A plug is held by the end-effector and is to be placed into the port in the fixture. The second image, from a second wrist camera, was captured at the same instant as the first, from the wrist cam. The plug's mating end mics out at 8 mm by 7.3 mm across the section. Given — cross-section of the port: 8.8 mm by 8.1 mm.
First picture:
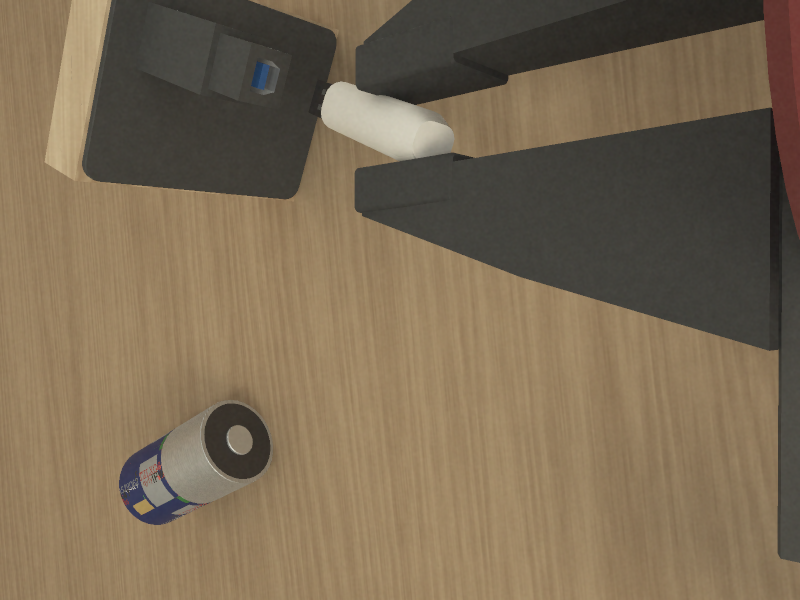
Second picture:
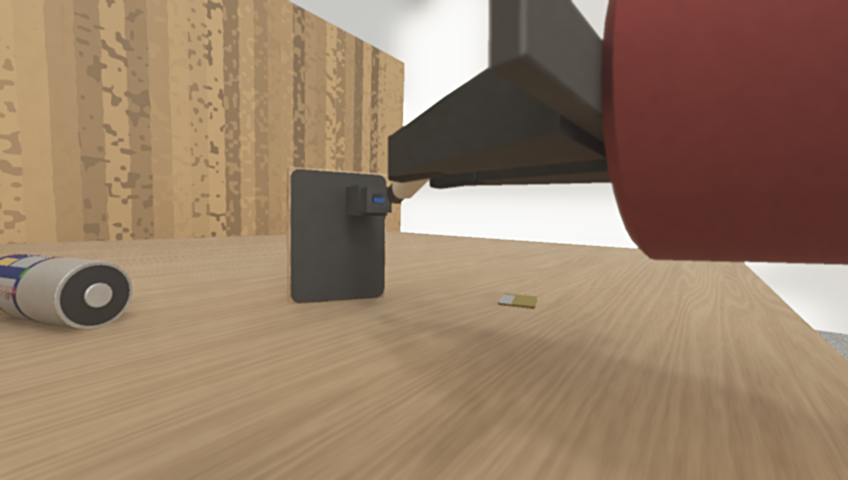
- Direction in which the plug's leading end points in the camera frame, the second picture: [-0.41, 0.27, 0.87]

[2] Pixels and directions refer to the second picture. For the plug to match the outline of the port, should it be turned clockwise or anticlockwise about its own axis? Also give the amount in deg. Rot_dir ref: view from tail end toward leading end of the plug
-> 2 deg anticlockwise
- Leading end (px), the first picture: [326, 100]
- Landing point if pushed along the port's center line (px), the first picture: [262, 77]
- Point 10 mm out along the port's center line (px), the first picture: [290, 86]
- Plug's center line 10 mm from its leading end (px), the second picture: [401, 189]
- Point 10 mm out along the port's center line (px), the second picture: [385, 199]
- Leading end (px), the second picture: [394, 197]

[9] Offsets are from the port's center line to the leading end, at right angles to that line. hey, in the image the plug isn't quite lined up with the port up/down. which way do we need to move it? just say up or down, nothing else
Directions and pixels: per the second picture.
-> down

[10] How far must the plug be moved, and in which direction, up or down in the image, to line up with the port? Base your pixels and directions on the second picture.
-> 1 mm down
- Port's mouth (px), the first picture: [265, 77]
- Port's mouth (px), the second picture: [379, 200]
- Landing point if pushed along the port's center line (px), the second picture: [379, 198]

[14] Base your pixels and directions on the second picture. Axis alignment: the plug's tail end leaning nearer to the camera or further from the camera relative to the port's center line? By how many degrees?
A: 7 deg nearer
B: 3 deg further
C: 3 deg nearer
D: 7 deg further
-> B

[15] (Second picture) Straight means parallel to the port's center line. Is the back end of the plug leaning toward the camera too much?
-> No

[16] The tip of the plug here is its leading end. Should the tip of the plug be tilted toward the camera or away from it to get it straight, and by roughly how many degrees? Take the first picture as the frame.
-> Toward the camera, 21°

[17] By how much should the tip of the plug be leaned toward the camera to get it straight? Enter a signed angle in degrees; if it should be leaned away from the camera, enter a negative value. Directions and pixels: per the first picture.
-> 21°
